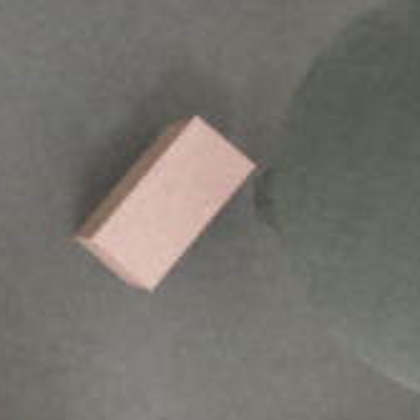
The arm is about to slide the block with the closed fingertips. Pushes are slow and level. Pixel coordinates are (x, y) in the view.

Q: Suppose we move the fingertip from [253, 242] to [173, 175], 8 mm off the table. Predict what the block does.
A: It slides, and turns counterclockwise by about 40° (seen from above).
